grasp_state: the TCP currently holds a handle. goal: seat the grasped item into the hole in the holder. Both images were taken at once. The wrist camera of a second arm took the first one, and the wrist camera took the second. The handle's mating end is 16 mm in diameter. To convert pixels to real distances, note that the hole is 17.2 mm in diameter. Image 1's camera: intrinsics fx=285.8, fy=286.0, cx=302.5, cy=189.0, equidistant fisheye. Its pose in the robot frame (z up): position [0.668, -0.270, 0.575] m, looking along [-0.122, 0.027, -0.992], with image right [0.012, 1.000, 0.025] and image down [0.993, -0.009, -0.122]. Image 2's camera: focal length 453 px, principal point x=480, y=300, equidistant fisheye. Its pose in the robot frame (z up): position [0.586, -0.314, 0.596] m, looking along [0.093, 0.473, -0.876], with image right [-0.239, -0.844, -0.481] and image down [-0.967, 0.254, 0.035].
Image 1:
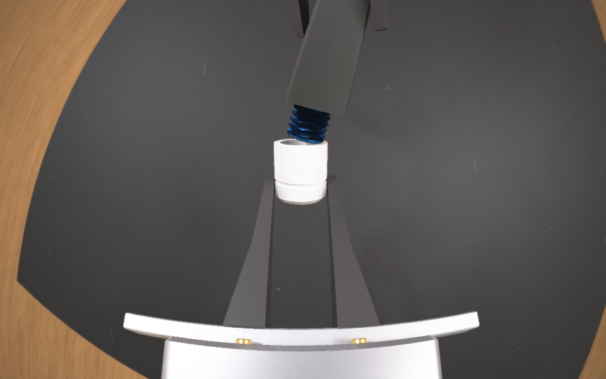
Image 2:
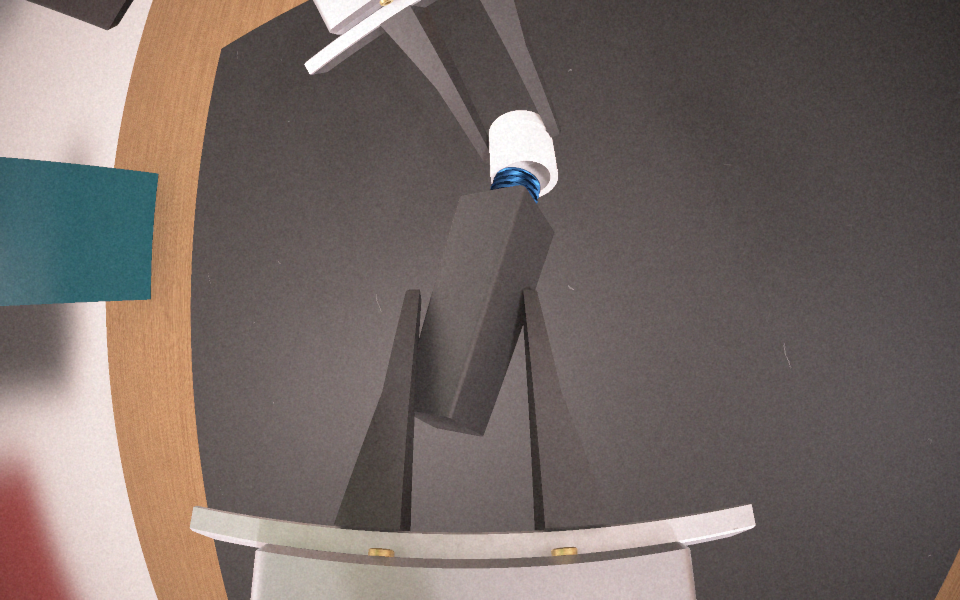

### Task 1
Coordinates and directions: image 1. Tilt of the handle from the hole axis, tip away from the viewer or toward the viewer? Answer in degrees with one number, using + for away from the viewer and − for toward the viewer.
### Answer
8
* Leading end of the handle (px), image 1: x=305, y=137
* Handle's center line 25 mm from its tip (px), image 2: x=498, y=244
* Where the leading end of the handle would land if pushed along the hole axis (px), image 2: x=517, y=177
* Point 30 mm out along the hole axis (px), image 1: x=300, y=69
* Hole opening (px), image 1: x=300, y=142
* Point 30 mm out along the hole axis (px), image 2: x=531, y=255
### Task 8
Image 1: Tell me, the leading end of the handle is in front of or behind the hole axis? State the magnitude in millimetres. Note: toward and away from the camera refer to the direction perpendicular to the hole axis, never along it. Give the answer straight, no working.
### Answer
2 mm in front
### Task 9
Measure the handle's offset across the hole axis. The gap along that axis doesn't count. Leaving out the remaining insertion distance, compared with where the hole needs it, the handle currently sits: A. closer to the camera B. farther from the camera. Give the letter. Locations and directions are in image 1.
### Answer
A
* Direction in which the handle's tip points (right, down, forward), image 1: [-0.25, 0.87, 0.43]
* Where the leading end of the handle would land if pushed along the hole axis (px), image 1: x=305, y=142
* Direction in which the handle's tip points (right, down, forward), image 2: [0.27, -0.86, 0.43]
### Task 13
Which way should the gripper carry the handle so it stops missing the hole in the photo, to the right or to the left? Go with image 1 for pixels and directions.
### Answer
It should carry it to the left.
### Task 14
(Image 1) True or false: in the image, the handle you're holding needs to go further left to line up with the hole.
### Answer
True
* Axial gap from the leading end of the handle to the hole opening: 2 mm
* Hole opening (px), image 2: x=524, y=178
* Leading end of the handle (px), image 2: x=517, y=182
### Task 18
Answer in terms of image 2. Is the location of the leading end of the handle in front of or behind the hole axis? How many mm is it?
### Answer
1 mm in front
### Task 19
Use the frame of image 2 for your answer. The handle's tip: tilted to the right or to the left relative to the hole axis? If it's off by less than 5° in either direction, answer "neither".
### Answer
Right
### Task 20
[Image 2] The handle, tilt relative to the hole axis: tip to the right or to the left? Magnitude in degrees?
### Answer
17° right
